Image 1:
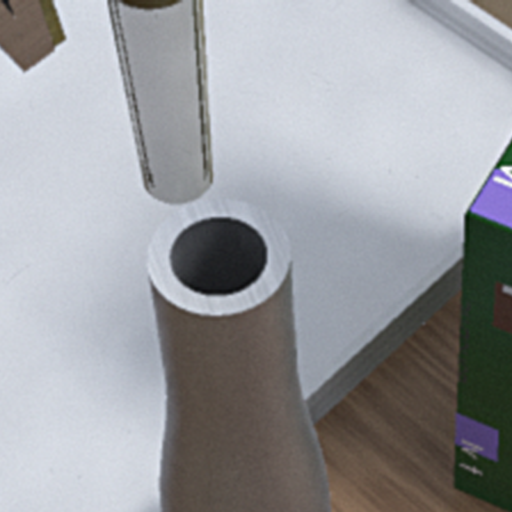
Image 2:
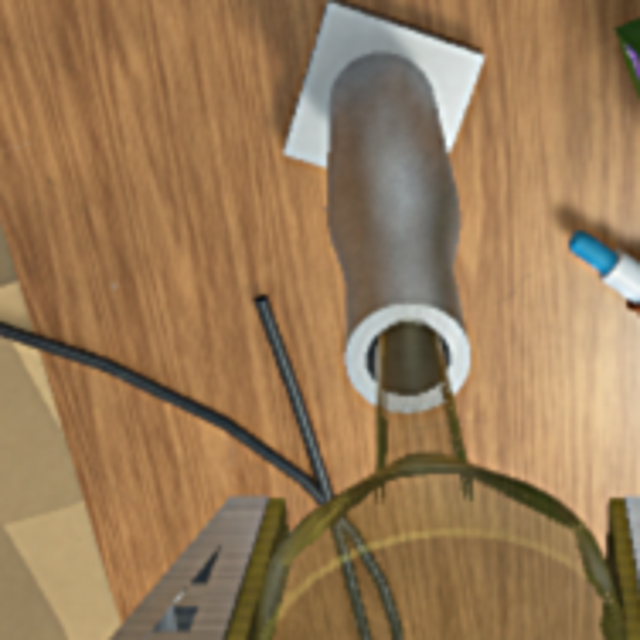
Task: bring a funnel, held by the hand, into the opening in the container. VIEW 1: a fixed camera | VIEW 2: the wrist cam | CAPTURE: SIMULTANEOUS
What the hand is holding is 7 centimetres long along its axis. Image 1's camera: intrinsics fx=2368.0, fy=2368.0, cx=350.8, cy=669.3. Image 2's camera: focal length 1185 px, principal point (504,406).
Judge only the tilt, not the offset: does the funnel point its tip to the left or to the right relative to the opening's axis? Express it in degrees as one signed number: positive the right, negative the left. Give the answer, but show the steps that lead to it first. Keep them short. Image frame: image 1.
Tip at (177,176)
30 mm back along its center line: (157,19)
If it were straight, that would be at (157,19)
The difference has a component of 0.0 px to the left
At about 8.17 px/mm, that's 0.0 / 8.17 = 0.0 mm
Its back end leans asin(0.0 / 30) = 0° that way
Answer: 0
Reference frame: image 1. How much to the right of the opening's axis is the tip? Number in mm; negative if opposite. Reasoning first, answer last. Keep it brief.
Tip at (177,176), opening at (218,256)
Gap along the axis ≈ 9.9 mm
Pushed straight in, it lands at (183,222)
Its miss has a component of 30.7 px to the left
Scale that way ≈ 7.3 px/mm
Offset = 30.7 / 7.3 = 4.2 mm
Answer: -4.2
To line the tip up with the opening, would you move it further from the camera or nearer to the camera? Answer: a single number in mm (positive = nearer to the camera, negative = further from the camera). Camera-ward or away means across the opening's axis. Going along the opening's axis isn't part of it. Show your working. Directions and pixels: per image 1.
Image 1: tip at (177,176), opening at (218,256)
Image 2: tip at (409,345), opening at (408,359)
Let g be the gap along the axis, d the offset away from image 1's camera, and s the offset to the right in image 1
s ≈ -4.2 mm
In image 1 it looks 11.0 mm out along the axis: 0.61 g + 0.8 d + 0.01 s = 11.0
In image 2 it looks -2.0 mm out along the axis: 0.48 g - 0.71 d + 0.51 s = -2.0
Solving: g = 9.7 mm, d = 6.4 mm
Answer: +6.4
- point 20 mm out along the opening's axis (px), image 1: (208,161)
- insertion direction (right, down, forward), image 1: [0.02, 0.46, 0.89]
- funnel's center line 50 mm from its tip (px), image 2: (430,553)
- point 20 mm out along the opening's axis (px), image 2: (415,425)
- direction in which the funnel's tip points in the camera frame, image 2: [-0.12, -0.51, 0.85]
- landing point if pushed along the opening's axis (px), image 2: (406,316)
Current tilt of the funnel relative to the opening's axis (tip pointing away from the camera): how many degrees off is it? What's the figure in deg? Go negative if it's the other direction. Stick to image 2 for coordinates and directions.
0
